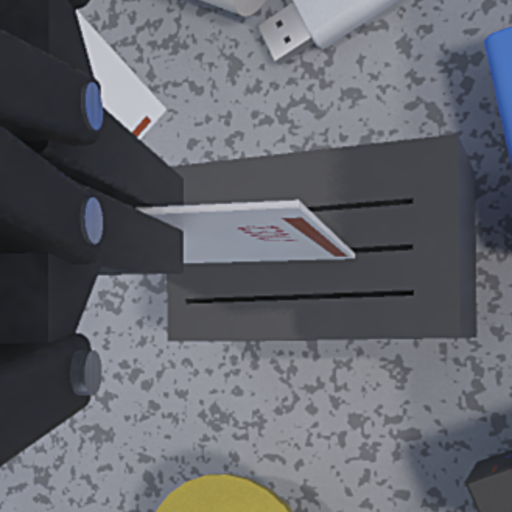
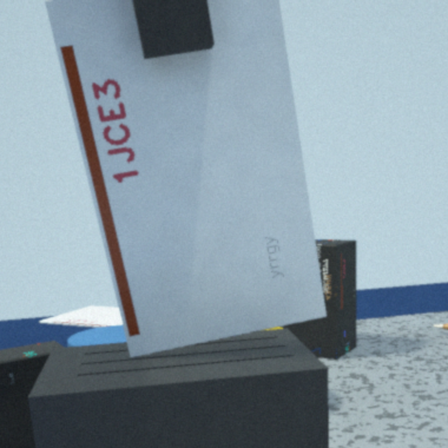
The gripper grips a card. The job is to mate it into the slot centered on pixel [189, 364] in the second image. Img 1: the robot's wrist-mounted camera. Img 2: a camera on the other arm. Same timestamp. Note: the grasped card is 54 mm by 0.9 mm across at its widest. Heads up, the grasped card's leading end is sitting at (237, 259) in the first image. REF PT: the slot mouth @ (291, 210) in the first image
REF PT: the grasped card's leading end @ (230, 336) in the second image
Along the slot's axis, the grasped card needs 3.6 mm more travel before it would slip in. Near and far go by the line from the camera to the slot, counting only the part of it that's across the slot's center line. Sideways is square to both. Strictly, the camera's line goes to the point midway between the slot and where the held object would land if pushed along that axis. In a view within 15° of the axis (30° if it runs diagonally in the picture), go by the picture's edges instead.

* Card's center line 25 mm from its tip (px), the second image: (212, 244)
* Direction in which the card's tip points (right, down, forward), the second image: [0.17, 0.95, 0.27]
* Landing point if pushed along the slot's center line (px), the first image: (242, 261)
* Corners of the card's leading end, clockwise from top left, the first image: (134, 260), (348, 254), (348, 258), (134, 264)
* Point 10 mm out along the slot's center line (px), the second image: (186, 326)
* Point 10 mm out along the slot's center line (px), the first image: (279, 204)
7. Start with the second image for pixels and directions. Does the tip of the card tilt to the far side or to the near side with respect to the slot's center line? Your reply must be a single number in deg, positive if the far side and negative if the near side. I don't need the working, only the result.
-1
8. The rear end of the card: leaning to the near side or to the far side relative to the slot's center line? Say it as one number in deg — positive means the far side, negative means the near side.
1
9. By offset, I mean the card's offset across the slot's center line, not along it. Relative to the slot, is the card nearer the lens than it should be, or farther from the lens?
Farther
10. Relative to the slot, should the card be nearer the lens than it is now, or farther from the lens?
Nearer
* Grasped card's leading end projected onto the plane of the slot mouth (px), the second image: (231, 349)
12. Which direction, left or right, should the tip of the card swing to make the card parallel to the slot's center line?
Left
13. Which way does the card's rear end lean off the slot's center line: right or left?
Left
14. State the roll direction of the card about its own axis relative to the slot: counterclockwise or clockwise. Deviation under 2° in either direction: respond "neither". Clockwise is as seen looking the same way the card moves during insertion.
neither
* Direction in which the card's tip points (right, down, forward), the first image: [0.30, -0.03, 0.95]
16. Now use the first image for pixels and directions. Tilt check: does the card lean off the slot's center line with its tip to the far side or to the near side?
Far side
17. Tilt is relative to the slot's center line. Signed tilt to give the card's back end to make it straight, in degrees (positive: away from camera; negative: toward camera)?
+7°
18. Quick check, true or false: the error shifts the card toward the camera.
False
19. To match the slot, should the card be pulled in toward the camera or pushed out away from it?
Pulled in
